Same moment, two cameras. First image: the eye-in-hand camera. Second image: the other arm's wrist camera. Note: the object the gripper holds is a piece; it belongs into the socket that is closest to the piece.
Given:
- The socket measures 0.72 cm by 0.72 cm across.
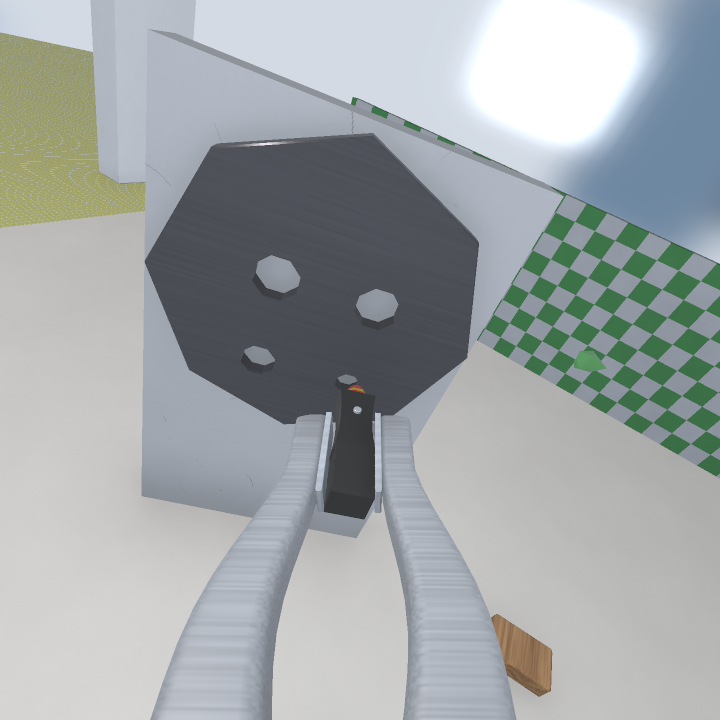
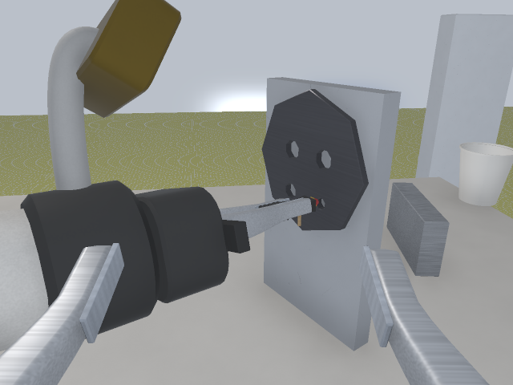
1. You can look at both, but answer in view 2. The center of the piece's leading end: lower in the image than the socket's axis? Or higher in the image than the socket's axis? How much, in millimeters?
2.0 mm higher
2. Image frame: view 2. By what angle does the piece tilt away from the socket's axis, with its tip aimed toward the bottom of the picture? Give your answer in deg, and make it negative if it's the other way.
2
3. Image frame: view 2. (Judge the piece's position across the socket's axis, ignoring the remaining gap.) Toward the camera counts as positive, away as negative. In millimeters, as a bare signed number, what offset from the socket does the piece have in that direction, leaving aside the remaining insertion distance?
3.5
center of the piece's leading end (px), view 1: (355, 388)
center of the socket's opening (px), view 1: (347, 384)
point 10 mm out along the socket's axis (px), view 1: (345, 405)
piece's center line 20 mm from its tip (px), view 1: (352, 436)
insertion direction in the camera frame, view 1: [0.01, -0.59, 0.80]
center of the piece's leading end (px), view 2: (316, 201)
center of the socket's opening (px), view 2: (320, 203)
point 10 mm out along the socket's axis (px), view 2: (308, 207)
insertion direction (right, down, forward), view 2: [0.81, -0.21, 0.55]
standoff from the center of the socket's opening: 5.3 mm
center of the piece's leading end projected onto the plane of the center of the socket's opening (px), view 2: (323, 199)
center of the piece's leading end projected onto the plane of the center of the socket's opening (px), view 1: (356, 378)
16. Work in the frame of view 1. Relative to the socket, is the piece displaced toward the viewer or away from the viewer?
Toward the viewer
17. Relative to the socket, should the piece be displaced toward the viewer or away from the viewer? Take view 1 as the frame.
Away from the viewer
